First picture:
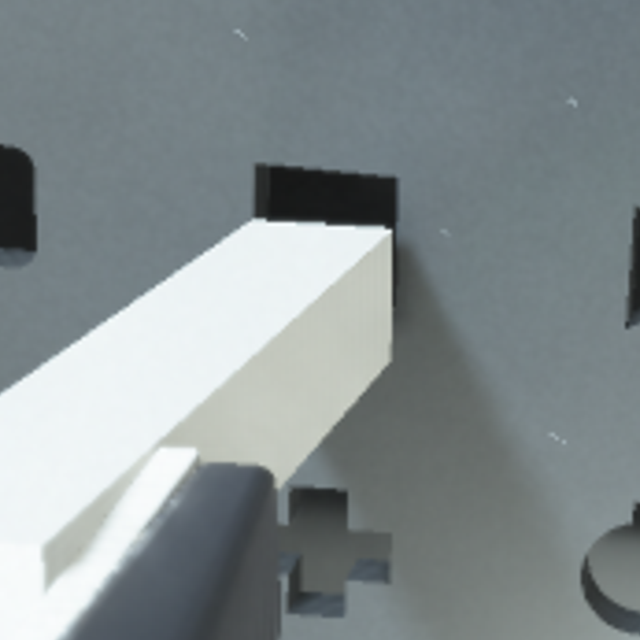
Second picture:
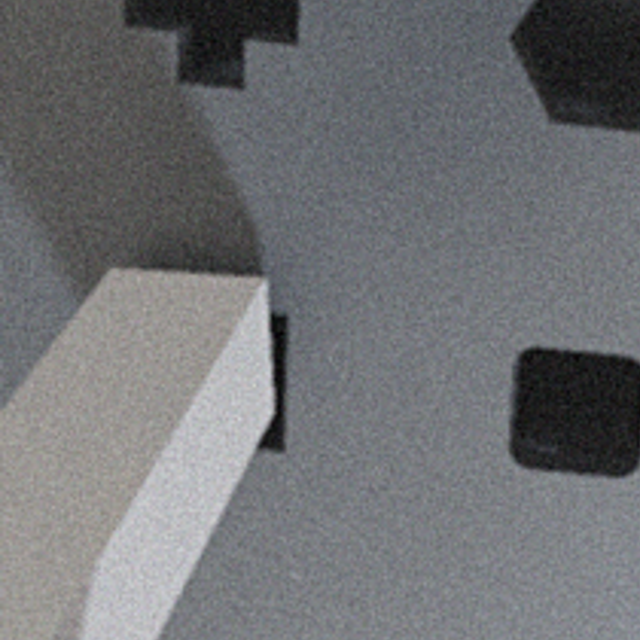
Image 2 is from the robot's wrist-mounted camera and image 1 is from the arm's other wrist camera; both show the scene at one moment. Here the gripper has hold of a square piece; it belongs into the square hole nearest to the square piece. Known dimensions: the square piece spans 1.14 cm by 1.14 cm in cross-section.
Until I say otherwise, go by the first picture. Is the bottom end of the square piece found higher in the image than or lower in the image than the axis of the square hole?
Lower
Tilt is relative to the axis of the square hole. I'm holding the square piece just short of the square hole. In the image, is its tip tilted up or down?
Down
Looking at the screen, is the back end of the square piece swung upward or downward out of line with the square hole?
upward
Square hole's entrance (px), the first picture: (324, 237)
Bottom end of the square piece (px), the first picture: (322, 290)
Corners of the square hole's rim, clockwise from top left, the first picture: (254, 165), (397, 179), (393, 308), (253, 295)
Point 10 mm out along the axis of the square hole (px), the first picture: (290, 278)
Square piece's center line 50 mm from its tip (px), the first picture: (83, 505)
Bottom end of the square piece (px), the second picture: (193, 341)
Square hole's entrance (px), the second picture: (209, 376)
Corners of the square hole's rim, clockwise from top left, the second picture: (133, 299), (286, 315), (283, 451), (134, 437)
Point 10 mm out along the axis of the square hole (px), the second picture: (172, 424)
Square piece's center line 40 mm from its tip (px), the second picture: (14, 626)
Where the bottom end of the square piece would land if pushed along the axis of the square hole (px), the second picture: (202, 330)
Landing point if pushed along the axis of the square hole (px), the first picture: (330, 280)
